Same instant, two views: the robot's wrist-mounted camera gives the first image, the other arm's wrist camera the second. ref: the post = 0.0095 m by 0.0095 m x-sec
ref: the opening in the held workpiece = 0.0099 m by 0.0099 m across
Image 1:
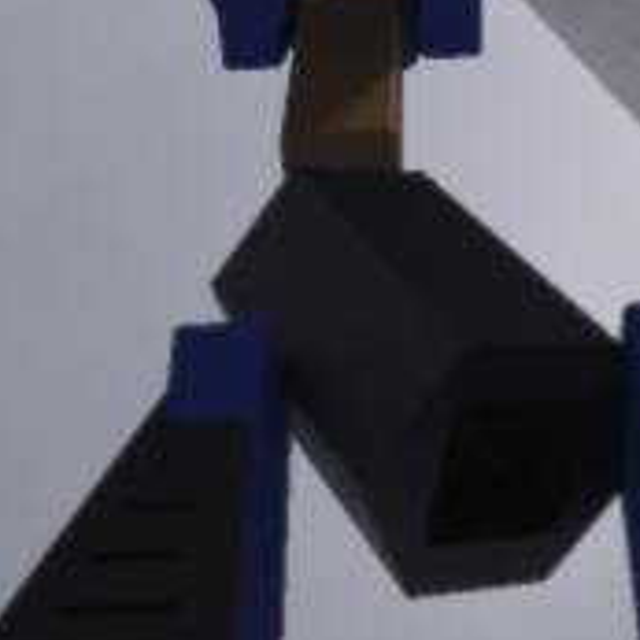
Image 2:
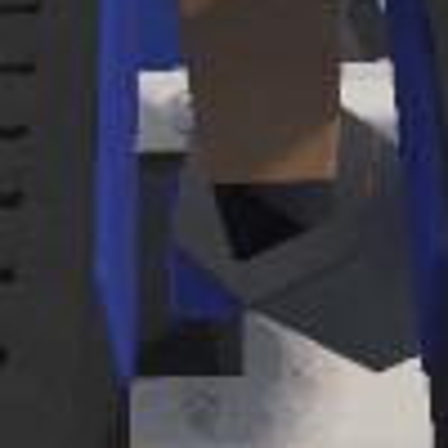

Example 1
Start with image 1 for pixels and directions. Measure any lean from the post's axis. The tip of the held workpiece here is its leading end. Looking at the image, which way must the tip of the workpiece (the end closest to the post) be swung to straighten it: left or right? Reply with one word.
right
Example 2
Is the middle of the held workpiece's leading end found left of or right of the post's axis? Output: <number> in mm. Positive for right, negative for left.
0.1
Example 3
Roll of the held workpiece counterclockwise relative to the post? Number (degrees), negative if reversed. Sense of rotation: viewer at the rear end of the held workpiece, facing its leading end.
-16
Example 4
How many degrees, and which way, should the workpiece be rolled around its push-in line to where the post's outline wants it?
16° counterclockwise.
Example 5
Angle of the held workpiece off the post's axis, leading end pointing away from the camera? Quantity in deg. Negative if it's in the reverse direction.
5
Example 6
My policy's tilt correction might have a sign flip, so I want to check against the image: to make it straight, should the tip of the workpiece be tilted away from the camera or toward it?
The tip should be tilted toward the camera.
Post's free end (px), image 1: [342, 186]
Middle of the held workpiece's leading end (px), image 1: [337, 281]
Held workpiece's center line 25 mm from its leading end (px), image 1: [496, 459]
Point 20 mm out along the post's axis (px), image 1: [333, 317]
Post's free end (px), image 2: [266, 119]
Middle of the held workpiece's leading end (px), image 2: [271, 186]
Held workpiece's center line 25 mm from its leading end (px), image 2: [387, 262]
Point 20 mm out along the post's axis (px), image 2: [270, 203]
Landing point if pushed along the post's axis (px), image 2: [268, 119]
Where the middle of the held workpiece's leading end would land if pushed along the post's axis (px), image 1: [344, 186]
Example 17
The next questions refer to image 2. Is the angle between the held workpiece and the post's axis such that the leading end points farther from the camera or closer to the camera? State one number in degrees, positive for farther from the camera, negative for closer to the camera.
1
